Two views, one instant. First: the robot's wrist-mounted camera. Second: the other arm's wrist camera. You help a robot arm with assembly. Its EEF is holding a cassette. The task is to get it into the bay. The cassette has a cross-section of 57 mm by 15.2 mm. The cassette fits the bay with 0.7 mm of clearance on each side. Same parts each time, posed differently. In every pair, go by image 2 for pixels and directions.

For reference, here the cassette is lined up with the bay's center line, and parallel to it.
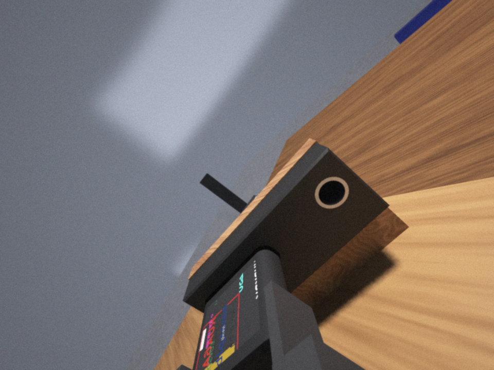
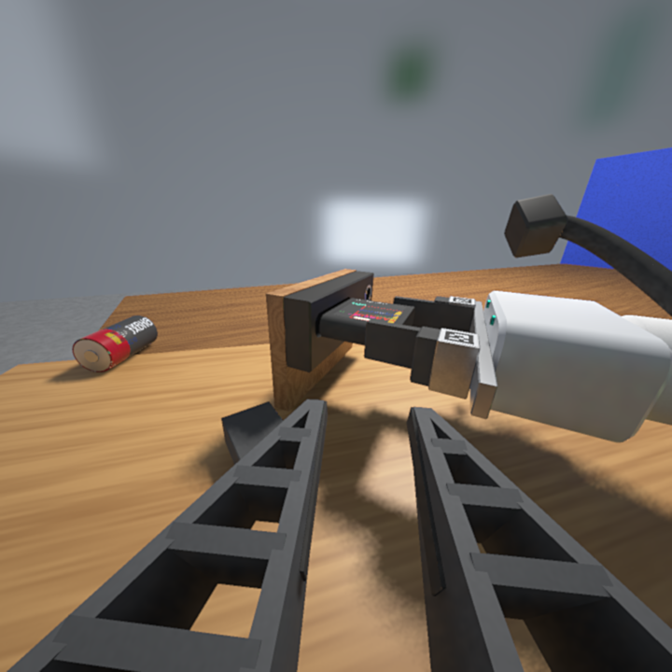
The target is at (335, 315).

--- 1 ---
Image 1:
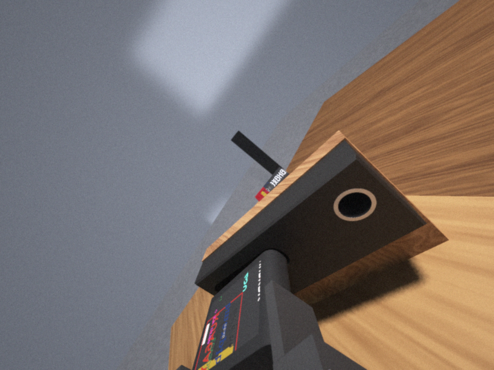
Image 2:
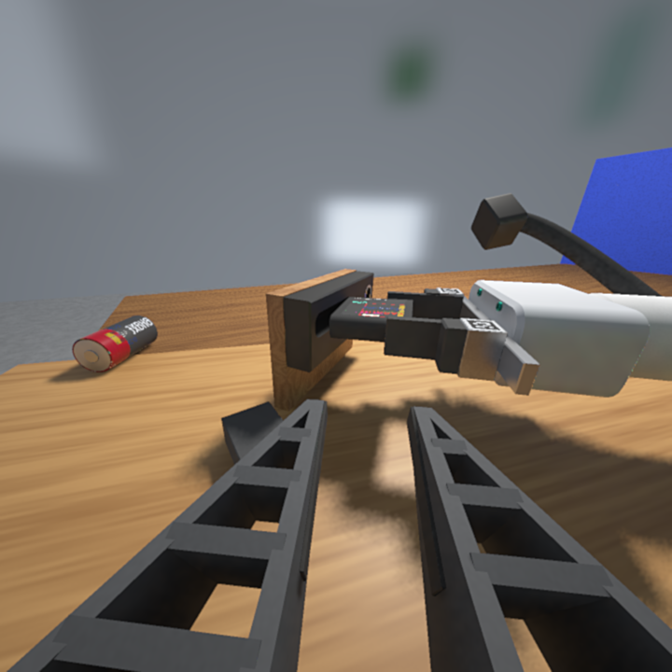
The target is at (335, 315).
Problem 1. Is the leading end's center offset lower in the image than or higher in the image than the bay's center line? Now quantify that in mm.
0.4 mm higher
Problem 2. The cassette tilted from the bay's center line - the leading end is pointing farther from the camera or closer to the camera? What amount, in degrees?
8 deg closer
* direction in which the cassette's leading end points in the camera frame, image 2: [-0.96, -0.08, 0.26]

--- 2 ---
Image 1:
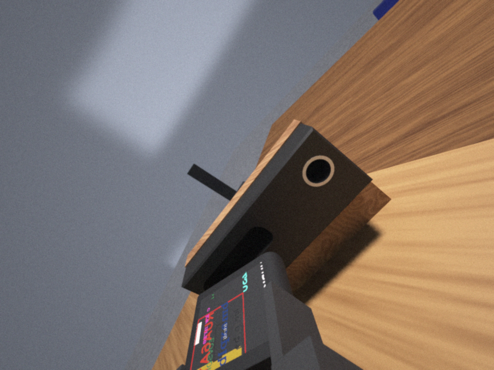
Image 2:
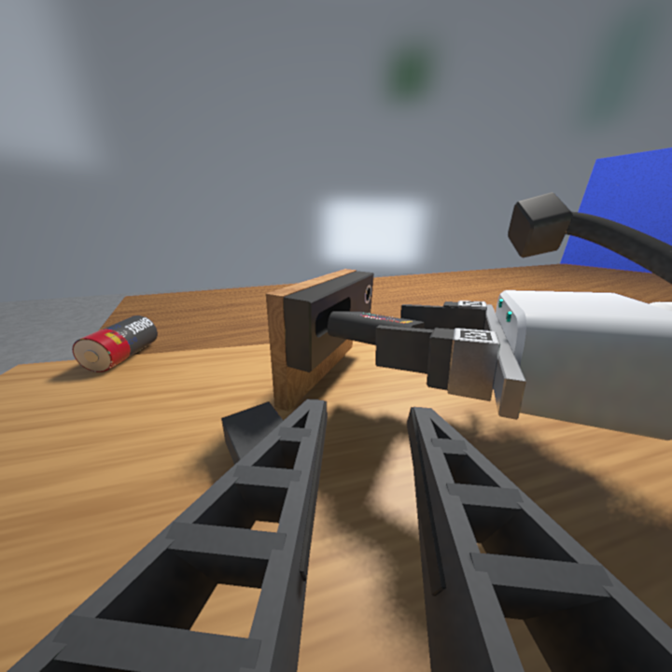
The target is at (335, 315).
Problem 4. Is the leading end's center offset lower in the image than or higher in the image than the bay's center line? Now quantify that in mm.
3.8 mm lower
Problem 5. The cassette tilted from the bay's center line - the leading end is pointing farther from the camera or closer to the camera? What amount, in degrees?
2 deg farther
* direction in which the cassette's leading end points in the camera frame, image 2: [-0.89, -0.19, 0.42]

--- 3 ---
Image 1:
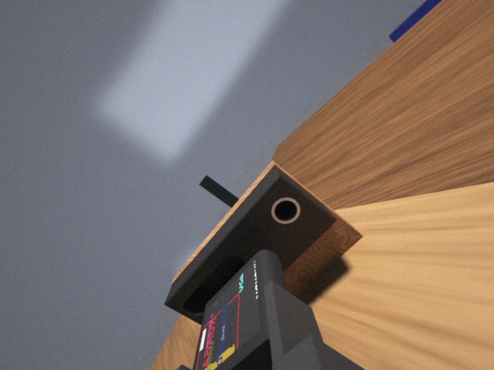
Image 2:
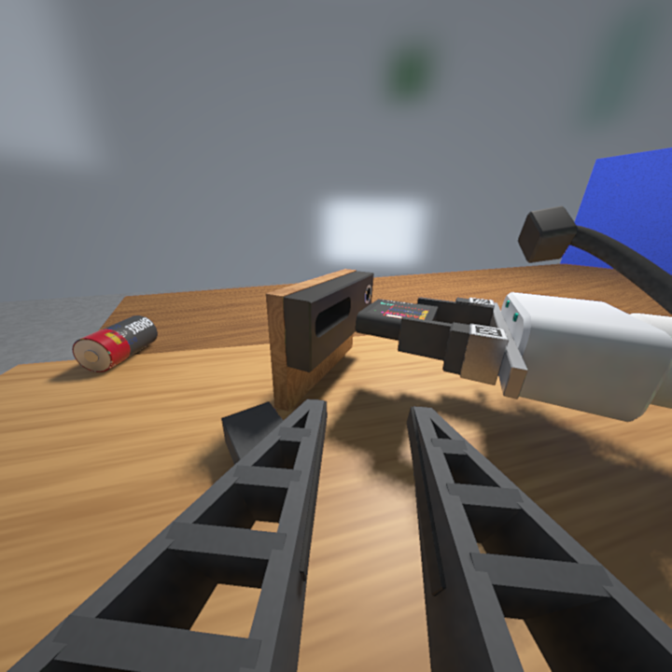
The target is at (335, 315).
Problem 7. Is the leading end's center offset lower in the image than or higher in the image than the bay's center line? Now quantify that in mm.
4.6 mm higher
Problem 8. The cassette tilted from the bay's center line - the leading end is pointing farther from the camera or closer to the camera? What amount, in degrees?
0 deg
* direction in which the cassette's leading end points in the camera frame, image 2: [-0.90, -0.19, 0.38]

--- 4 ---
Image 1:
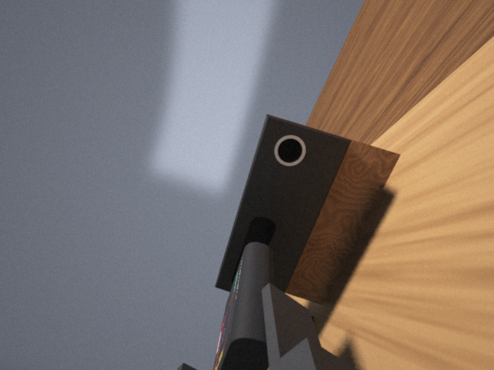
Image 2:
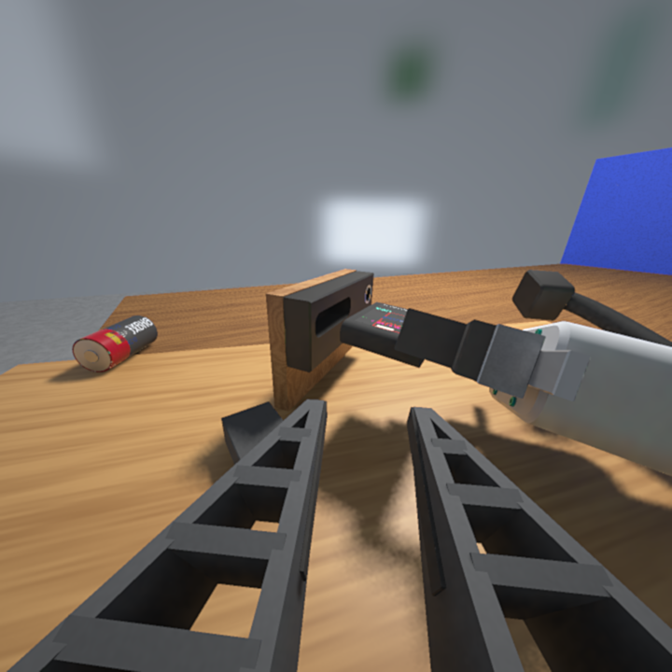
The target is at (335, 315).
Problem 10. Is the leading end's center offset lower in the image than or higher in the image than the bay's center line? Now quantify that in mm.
0.6 mm lower
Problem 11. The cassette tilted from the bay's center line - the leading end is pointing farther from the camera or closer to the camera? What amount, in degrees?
5 deg farther
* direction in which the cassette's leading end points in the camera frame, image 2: [-0.85, -0.27, 0.45]

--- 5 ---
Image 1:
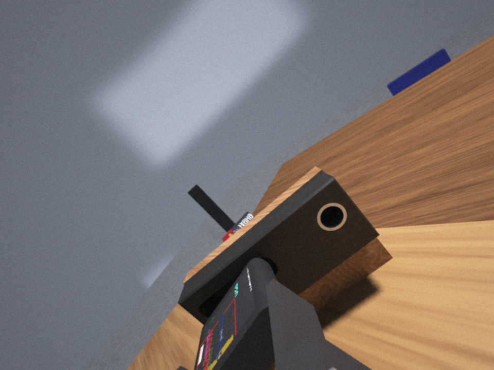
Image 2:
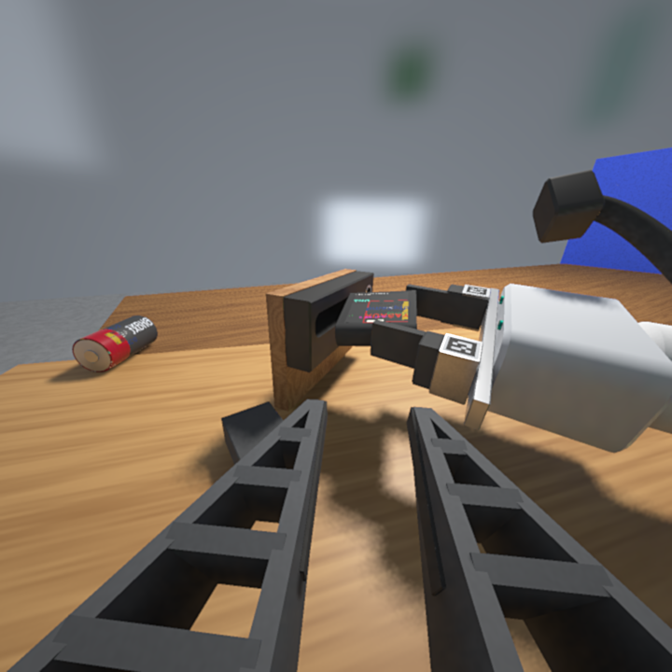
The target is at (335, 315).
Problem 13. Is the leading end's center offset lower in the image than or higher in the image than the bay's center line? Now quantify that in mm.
0.3 mm lower
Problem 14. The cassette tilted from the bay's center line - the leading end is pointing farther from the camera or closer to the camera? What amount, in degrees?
7 deg closer
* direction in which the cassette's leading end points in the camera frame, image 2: [-0.96, 0.00, 0.28]
